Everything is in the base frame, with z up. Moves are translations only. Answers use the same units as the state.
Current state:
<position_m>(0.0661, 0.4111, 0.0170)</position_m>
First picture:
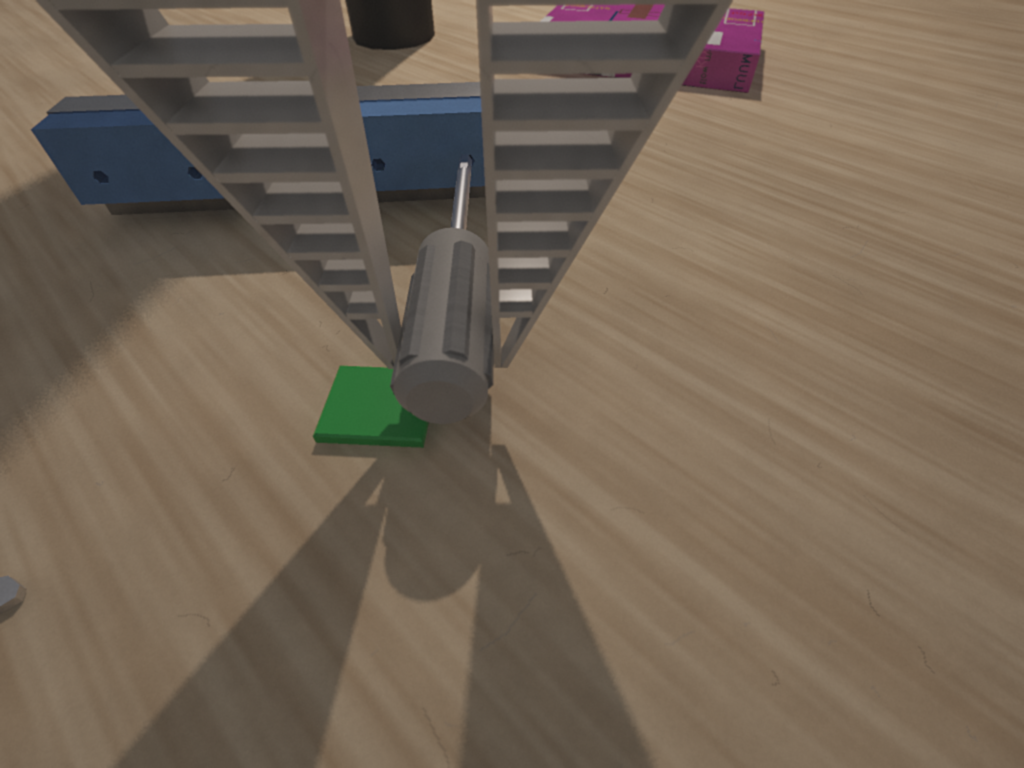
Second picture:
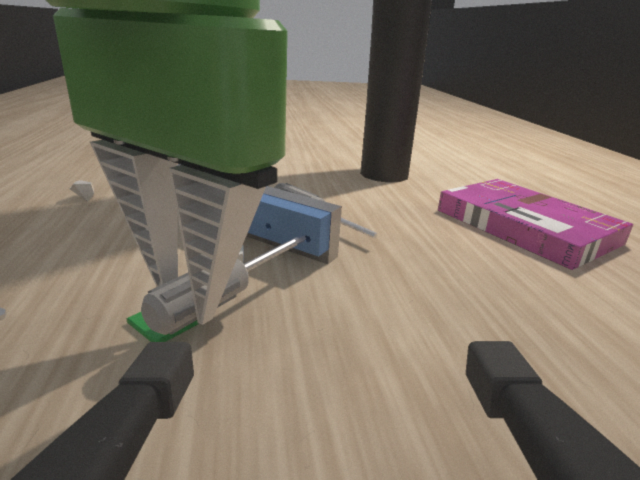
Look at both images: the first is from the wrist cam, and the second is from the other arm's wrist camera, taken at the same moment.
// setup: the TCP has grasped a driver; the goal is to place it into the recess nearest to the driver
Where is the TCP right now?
(0.0661, 0.4111, 0.0170)

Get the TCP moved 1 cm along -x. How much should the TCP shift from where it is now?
(-0.0100, 0.0000, 0.0000)
